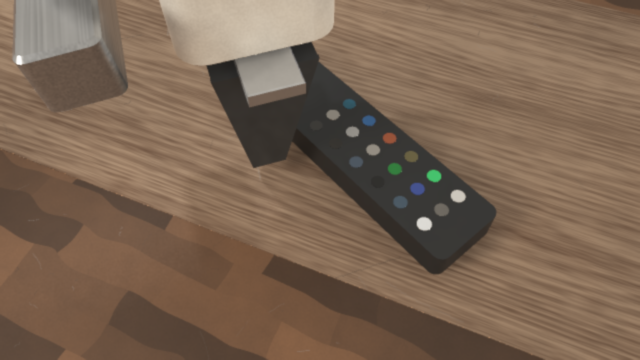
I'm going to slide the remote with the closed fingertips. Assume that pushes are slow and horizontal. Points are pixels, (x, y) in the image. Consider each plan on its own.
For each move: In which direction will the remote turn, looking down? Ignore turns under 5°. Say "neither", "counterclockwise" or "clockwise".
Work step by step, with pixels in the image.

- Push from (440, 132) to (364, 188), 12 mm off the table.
Center of mass: (356, 146)
Looking along the push, its line passes 24 mm left of the center of mass.
Pushing on the left turns it clockwise.
Answer: clockwise

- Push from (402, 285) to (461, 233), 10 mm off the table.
Center of mass: (356, 146)
Looking along the push, its line passes 73 mm right of the center of mass.
Pushing on the right turns it counterclockwise.
Answer: counterclockwise

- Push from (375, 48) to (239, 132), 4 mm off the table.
Center of mass: (356, 146)
Looking along the push, its line passes 53 mm right of the center of mass.
Pushing on the right turns it counterclockwise.
Answer: counterclockwise

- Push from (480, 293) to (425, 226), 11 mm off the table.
Center of mass: (356, 146)
The line of the push goes through the center of mass.
That leaves almost no lever to turn it.
Answer: neither

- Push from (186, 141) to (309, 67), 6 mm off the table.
Center of mass: (356, 146)
Looking along the push, its line passes 65 mm left of the center of mass.
Pushing on the left turns it clockwise.
Answer: clockwise

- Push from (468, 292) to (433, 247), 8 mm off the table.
Center of mass: (356, 146)
Looking along the push, its line passes 1 mm left of the center of mass.
That leaves almost no lever to turn it.
Answer: neither

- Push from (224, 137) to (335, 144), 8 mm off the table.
Center of mass: (356, 146)
Looking along the push, its line passes 1 mm left of the center of mass.
The fingertip meets that side 45° from head-on, so it slides along it, and the force ends up left of the center of mass.
That turns it clockwise.
Answer: clockwise

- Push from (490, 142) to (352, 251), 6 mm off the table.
Center of mass: (356, 146)
Looking along the push, its line passes 45 mm left of the center of mass.
Pushing on the left turns it clockwise.
Answer: clockwise
